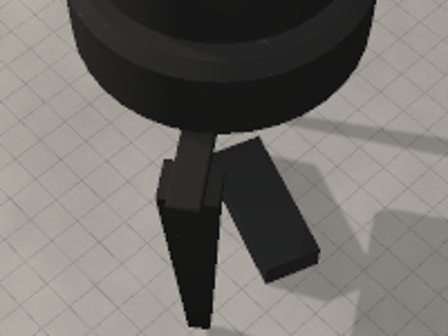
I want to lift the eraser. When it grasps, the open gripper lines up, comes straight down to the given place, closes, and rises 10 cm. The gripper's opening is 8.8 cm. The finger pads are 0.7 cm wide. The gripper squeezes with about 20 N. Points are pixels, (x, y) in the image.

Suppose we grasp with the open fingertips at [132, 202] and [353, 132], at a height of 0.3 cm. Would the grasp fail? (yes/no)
no
